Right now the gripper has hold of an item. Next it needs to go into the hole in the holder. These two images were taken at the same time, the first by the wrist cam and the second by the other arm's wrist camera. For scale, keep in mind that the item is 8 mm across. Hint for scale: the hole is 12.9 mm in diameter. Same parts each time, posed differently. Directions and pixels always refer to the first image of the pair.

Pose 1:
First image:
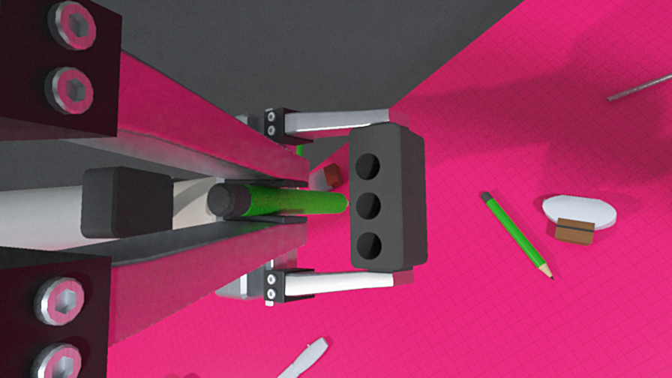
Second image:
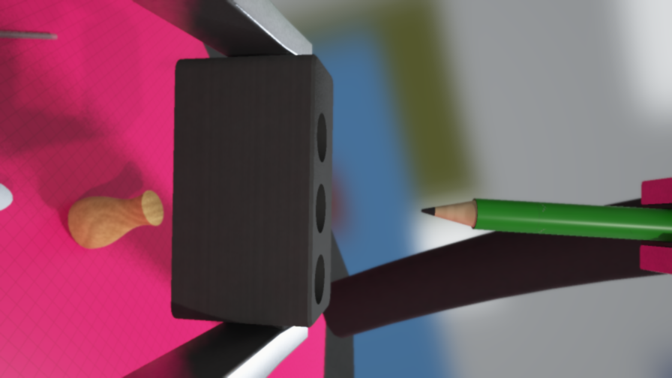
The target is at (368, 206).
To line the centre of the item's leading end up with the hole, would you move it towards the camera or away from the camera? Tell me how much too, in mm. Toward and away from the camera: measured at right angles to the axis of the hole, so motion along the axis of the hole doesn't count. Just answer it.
3.4 mm away
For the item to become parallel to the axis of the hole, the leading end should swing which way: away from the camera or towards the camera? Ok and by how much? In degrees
7.5° towards
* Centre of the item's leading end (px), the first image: (349, 203)

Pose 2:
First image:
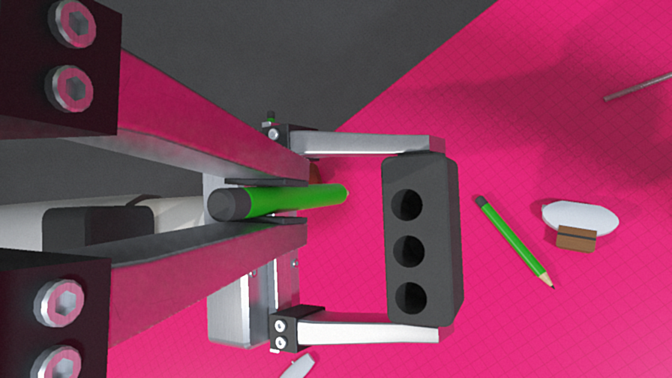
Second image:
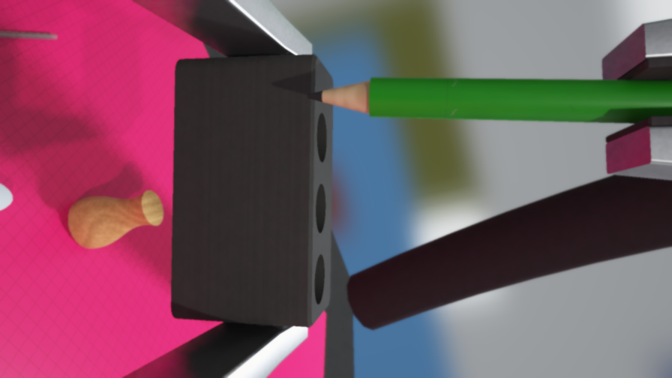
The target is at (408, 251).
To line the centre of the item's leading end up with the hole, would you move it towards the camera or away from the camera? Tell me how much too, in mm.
19.3 mm towards
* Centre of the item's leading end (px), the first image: (349, 192)

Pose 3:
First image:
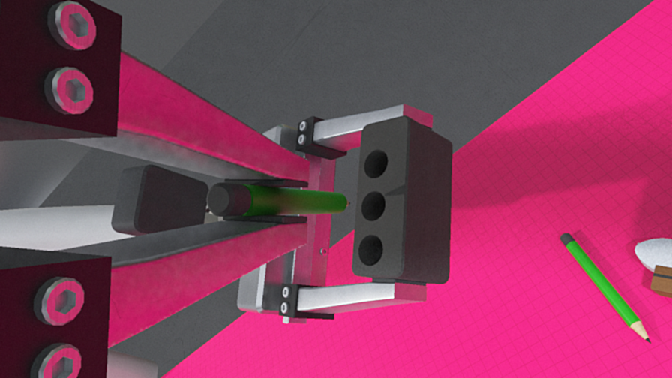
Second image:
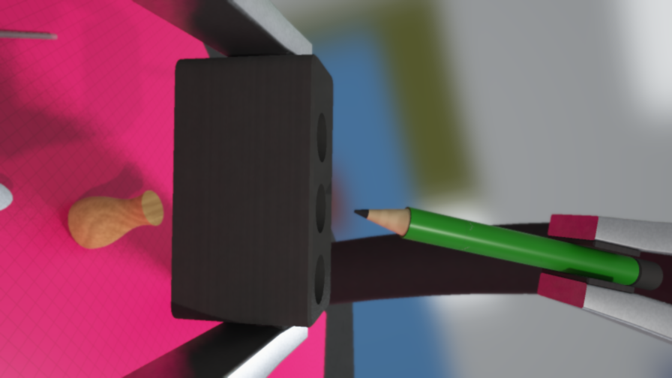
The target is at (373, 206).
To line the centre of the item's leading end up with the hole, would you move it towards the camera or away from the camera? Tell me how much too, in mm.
4.7 mm towards
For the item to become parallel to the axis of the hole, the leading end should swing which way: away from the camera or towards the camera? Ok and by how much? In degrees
23.6° towards
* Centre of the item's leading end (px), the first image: (349, 203)

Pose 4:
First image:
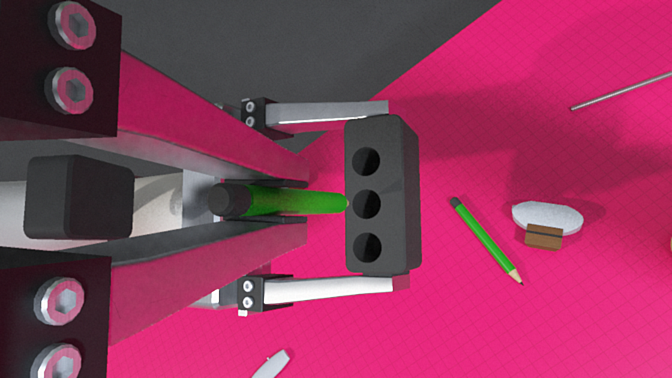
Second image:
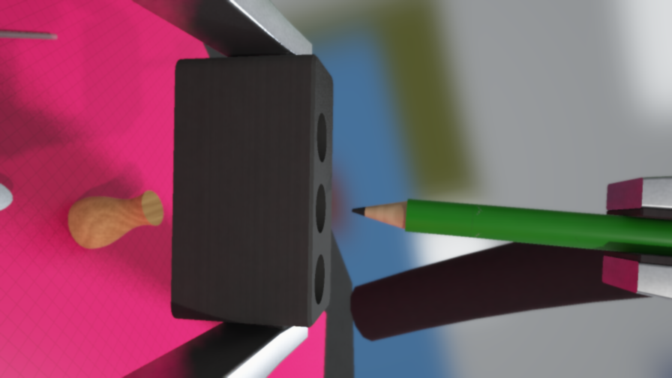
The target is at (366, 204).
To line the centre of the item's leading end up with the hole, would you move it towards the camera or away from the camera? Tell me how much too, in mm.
4.5 mm towards
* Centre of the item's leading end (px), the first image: (349, 203)

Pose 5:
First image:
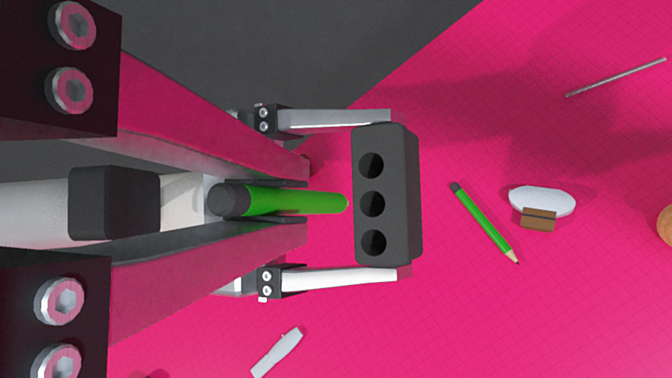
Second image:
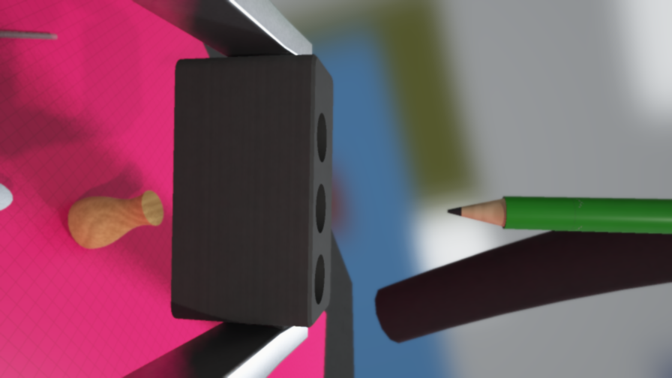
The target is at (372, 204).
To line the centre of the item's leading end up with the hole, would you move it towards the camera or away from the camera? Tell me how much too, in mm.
0.0 mm
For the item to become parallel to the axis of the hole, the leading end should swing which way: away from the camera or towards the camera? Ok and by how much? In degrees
0.0°
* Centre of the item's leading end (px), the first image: (349, 203)

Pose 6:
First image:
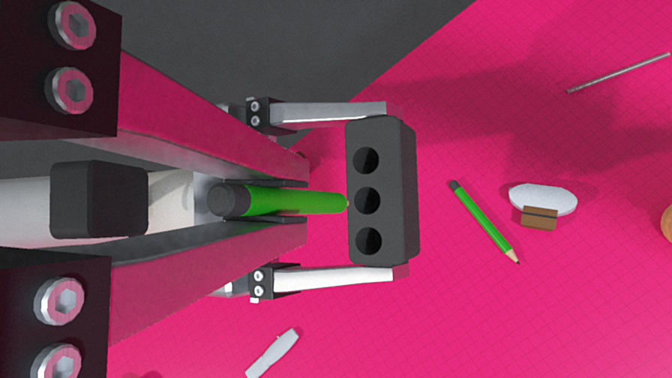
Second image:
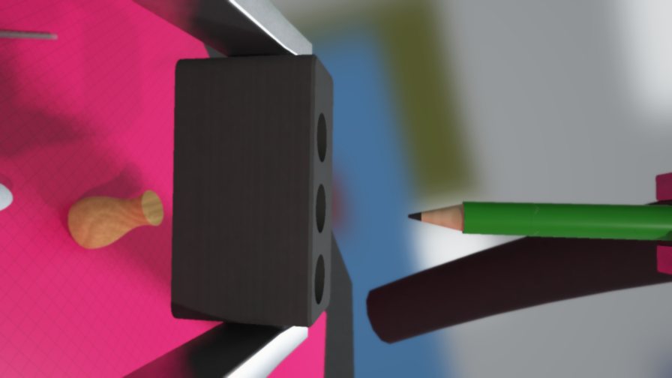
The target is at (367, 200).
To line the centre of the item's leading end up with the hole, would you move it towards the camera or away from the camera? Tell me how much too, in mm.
0.5 mm towards
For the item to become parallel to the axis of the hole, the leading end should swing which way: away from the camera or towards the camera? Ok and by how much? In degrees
0.0°
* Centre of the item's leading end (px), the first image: (349, 203)
